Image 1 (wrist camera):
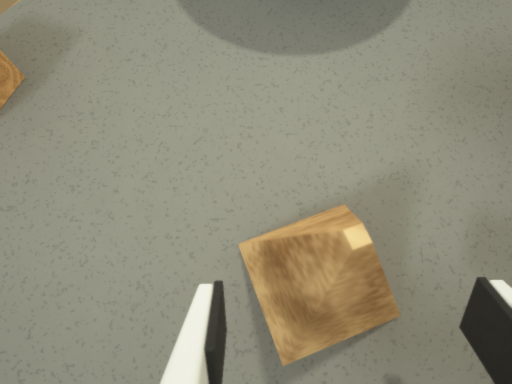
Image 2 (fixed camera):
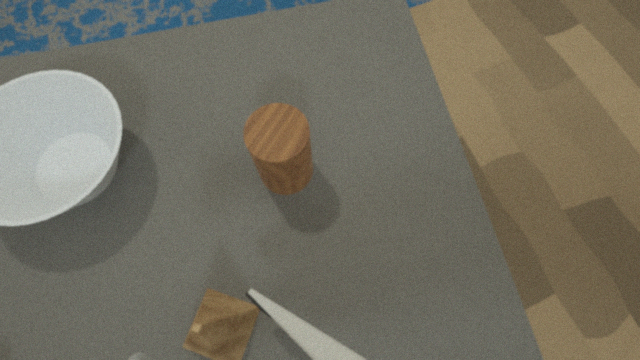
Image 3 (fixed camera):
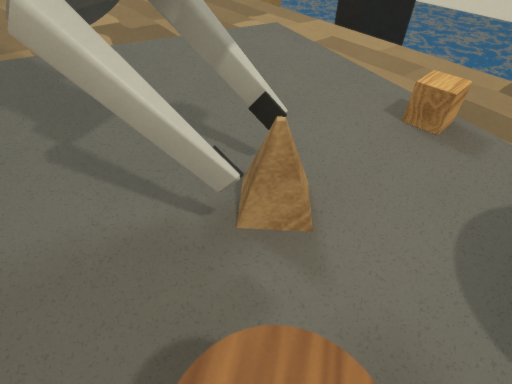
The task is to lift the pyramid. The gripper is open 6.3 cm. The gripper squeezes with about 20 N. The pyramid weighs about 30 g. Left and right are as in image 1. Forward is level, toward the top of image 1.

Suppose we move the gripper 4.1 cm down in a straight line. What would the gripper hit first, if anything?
The table
